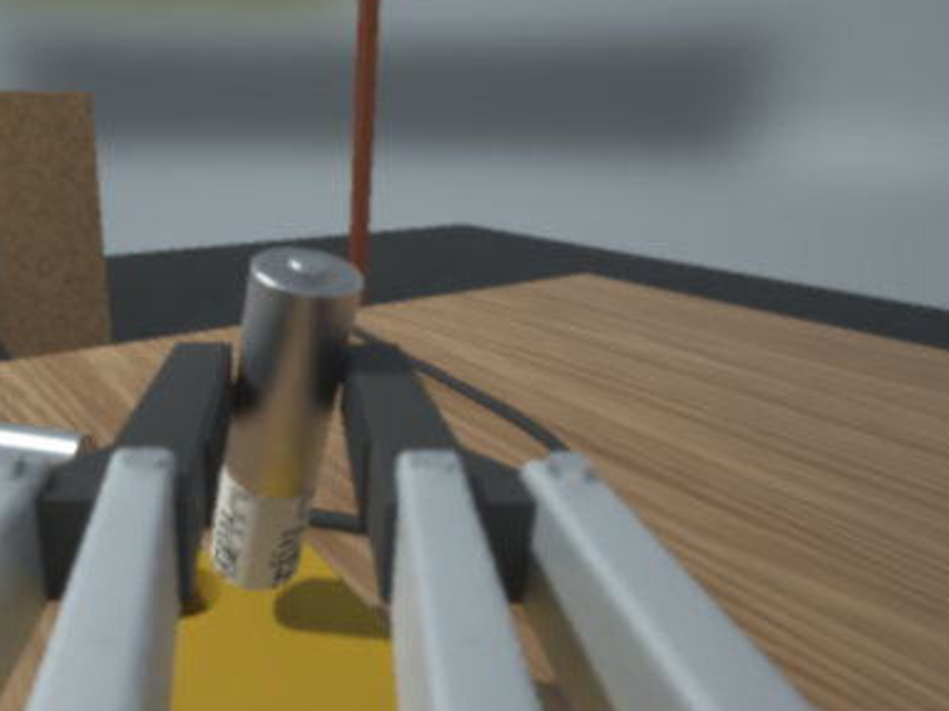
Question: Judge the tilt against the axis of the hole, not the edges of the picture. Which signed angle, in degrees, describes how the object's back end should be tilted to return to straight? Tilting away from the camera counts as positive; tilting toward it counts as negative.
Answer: +12.3°

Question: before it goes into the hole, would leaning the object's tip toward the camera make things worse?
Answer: no

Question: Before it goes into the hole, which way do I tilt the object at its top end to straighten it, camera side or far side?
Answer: Far side

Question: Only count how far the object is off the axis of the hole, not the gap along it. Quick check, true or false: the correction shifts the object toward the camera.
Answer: False

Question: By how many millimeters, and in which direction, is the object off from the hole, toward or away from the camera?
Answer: 6 mm toward the camera

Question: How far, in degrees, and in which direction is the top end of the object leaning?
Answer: 7.1° to the right

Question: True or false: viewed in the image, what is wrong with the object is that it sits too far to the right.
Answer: True

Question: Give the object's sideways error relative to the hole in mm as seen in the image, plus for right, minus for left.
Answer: +16 mm
